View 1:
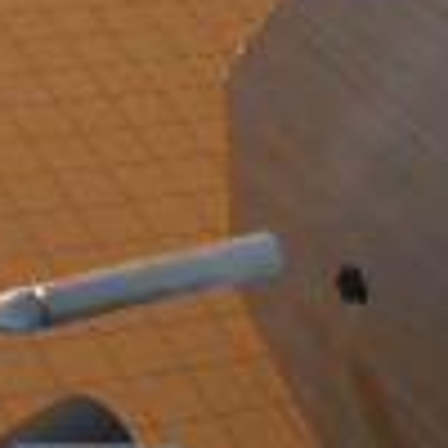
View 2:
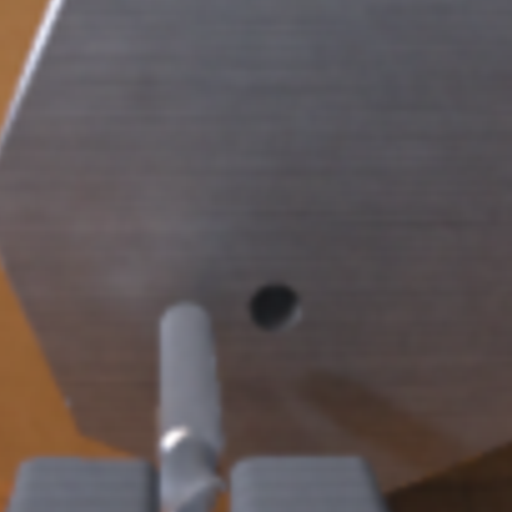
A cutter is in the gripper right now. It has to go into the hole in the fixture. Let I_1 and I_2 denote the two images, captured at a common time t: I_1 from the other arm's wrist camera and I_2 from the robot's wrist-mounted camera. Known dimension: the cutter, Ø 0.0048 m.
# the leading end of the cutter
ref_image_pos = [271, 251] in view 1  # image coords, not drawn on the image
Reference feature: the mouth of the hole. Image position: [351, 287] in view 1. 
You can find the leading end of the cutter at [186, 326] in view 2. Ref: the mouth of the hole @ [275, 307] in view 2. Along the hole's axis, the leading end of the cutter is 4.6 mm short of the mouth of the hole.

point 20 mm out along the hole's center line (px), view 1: [204, 324]
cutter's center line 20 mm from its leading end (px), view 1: [124, 286]
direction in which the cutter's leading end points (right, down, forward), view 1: [0.89, -0.14, 0.44]
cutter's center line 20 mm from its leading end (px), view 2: [189, 403]
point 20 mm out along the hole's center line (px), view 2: [293, 378]
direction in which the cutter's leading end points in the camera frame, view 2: [0.00, -0.19, 0.98]
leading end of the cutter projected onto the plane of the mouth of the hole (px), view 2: [185, 311]
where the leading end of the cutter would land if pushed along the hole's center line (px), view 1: [304, 243]

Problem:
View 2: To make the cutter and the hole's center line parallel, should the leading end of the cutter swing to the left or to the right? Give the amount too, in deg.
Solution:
0 degrees

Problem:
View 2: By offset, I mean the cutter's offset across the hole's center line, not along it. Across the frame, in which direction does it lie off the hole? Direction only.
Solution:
left

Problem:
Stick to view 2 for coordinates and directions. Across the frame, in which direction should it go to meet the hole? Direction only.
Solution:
right
